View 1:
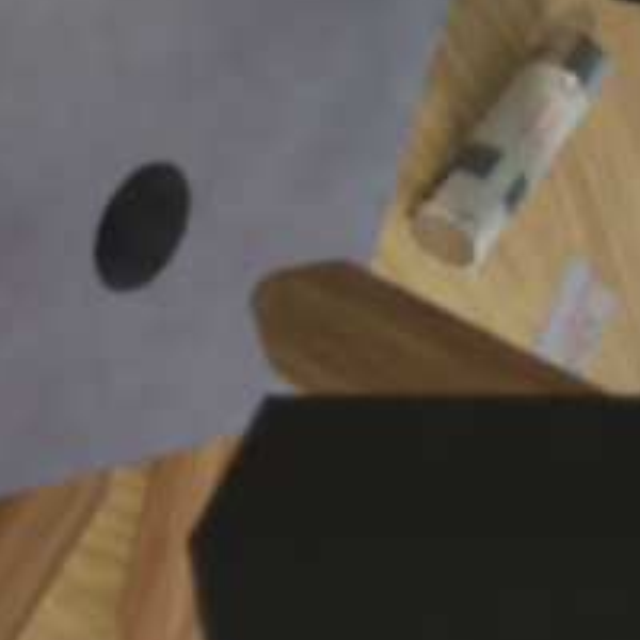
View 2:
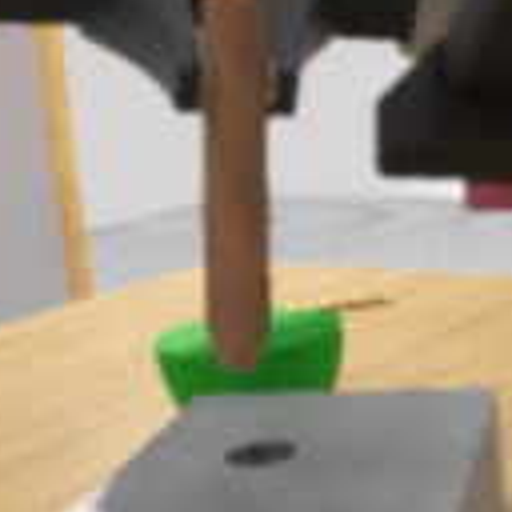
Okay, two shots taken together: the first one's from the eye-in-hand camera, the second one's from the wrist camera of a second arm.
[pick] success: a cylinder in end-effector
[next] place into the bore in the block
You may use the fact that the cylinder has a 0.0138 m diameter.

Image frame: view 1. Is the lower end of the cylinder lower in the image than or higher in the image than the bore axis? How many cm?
0.22 cm lower
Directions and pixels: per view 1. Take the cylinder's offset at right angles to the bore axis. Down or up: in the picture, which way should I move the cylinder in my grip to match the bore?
up
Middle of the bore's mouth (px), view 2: (260, 453)
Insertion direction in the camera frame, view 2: [0.08, 0.95, 0.29]
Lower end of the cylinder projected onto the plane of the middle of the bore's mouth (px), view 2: (250, 453)
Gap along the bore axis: 1.80 cm
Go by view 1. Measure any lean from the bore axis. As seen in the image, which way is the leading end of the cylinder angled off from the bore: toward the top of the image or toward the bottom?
top
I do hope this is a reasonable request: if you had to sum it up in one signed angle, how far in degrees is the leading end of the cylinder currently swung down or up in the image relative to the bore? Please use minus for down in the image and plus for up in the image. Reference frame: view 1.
+6°
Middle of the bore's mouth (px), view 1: (144, 226)
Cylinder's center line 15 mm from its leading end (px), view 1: (362, 344)
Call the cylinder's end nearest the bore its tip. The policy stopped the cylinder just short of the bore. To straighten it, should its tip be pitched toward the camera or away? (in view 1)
Its tip should be pitched toward the camera.
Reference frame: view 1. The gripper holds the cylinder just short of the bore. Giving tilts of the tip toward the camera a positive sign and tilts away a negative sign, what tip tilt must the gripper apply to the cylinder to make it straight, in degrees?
+20°
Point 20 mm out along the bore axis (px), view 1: (297, 281)
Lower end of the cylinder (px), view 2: (239, 369)
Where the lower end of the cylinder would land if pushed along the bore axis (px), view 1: (137, 246)
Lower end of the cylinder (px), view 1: (275, 296)
